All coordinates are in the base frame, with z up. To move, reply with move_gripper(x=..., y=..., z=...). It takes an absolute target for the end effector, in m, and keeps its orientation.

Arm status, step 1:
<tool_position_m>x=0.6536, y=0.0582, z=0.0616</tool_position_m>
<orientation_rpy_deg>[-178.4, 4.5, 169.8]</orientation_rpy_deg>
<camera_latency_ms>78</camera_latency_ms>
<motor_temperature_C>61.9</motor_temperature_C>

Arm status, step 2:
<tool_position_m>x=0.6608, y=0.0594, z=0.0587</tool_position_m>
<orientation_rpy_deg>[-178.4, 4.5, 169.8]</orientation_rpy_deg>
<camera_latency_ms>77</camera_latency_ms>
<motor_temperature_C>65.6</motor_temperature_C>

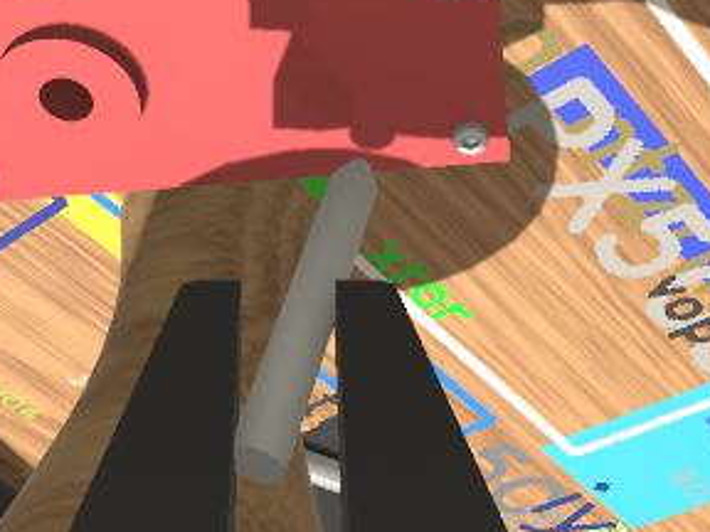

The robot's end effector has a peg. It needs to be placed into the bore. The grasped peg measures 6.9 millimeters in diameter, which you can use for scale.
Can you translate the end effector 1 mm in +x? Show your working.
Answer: Now at x=0.6608, y=0.0594, z=0.0587
Move by x=0.0010, y=0.0000, z=0.0000
x: 0.6608 + 0.0010 = 0.6618
y: 0.0594 + 0.0000 = 0.0594
z: 0.0587 + 0.0000 = 0.0587
=> move_gripper(x=0.6618, y=0.0594, z=0.0587)
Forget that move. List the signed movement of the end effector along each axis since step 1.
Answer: x=0.0072, y=0.0012, z=-0.0029
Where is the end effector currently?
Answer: x=0.6608, y=0.0594, z=0.0587
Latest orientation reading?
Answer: [-178.4, 4.5, 169.8]
